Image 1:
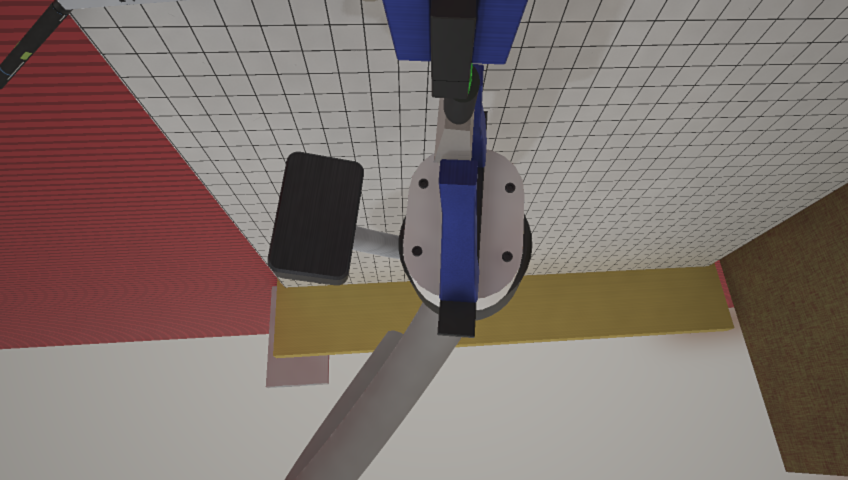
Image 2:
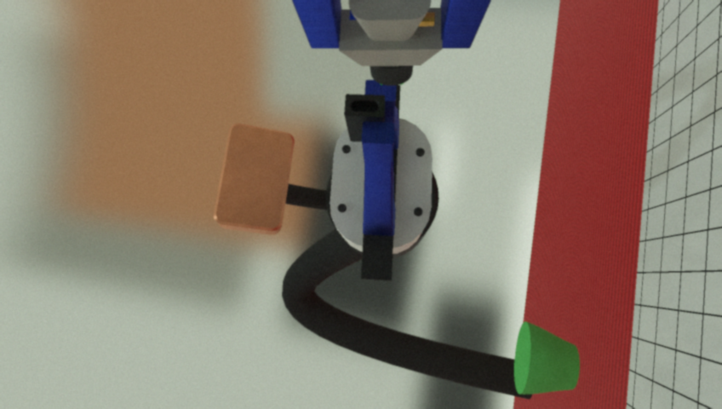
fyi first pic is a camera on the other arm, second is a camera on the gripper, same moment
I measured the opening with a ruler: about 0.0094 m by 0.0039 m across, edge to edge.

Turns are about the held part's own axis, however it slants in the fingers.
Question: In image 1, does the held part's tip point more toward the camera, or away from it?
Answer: Toward
